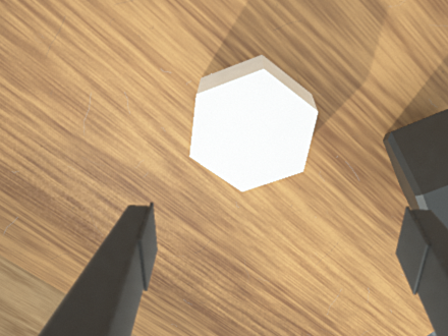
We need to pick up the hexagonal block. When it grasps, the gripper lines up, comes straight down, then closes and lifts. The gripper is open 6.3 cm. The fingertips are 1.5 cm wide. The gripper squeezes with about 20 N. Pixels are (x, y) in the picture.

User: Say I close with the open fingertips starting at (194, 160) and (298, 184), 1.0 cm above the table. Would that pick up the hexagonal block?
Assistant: No
